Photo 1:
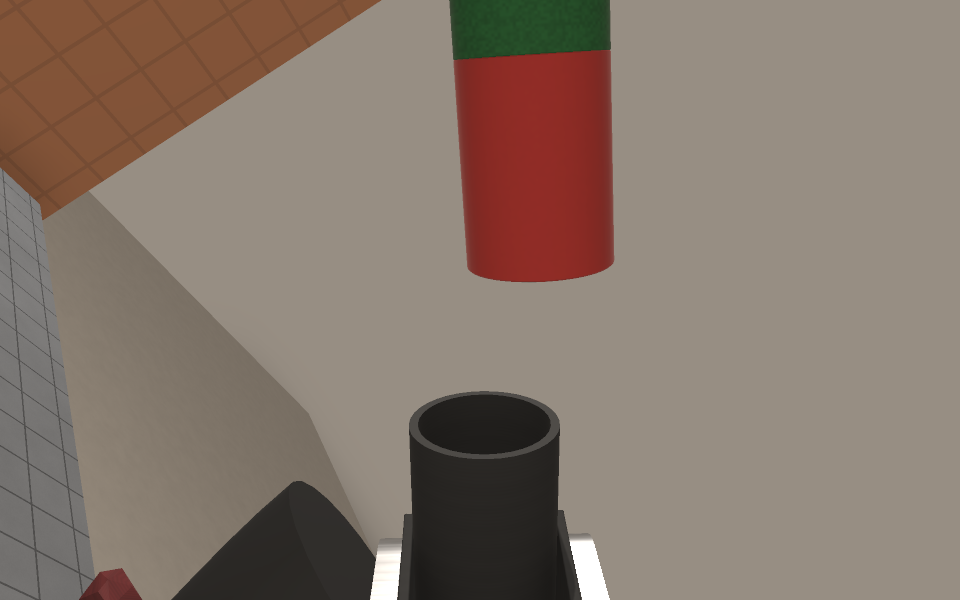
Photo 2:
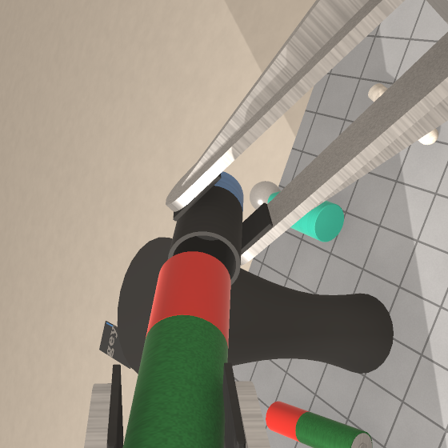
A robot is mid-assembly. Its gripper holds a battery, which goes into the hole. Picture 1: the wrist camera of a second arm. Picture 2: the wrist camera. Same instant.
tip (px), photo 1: (540, 265)
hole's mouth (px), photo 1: (484, 422)
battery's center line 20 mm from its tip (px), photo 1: (533, 101)
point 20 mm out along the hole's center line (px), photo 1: (483, 287)
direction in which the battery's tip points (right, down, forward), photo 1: [0.06, 0.96, 0.28]
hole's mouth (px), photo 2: (203, 263)
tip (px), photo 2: (194, 280)
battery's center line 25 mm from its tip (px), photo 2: (186, 347)
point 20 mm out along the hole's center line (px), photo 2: (198, 301)
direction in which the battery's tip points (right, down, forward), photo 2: [0.12, -0.49, 0.87]
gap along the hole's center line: 24.6 mm
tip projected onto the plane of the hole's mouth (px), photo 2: (201, 235)
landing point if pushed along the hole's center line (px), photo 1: (537, 442)
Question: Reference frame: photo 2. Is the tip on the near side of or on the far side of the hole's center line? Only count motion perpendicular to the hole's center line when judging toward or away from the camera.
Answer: near side
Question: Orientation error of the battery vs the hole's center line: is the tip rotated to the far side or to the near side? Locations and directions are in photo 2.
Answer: near side
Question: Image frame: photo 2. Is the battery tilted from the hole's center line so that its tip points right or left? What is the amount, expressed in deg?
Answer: 1.2 degrees left
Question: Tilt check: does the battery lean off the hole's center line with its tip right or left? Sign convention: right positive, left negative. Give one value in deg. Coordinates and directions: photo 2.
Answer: -1.2
